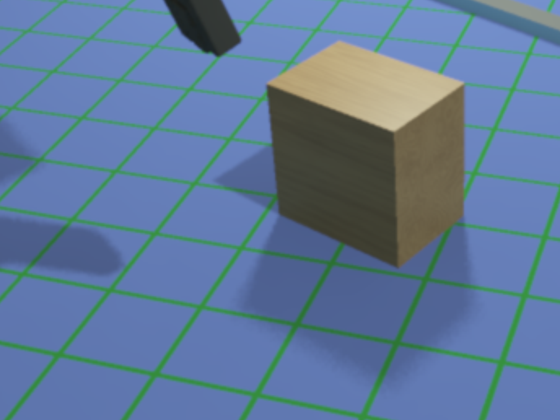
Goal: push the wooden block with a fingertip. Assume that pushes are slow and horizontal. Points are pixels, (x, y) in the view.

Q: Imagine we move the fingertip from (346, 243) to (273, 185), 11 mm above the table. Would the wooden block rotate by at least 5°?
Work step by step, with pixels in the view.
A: In the view, it goes mostly left.
The center of mass is at (368, 151). Projected to the push's height, it's at (370, 194).
The push's line passes below the center of mass.
Pushing left, below the center of mass, turns it clockwise.
Answer: Yes
